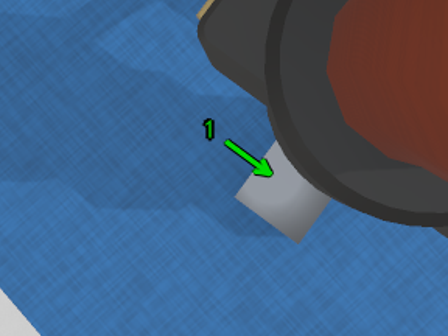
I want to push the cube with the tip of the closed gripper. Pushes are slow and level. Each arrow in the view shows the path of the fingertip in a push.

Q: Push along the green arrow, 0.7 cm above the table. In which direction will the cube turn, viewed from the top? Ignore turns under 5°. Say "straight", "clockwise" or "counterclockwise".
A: straight
